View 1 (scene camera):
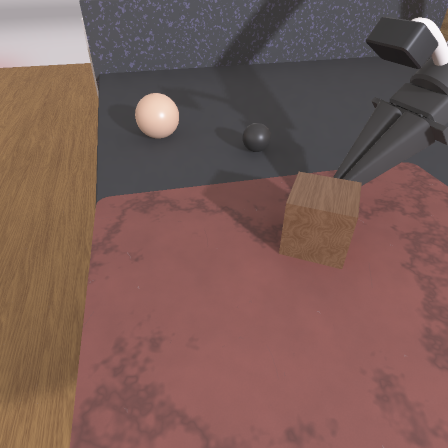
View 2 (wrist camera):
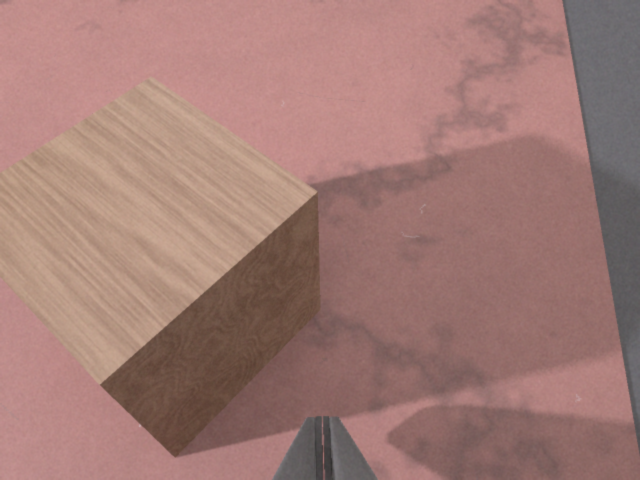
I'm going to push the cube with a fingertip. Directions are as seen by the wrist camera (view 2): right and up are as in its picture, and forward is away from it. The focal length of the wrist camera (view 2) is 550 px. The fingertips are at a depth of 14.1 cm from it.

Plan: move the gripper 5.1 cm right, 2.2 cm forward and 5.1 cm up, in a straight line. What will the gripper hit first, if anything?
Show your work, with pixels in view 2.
Path of the gripper's tip: [322, 430] to [493, 233]
Height above the table: 1.3 cm to 2.2 cm
Nothing is in the way.
Answer: Nothing
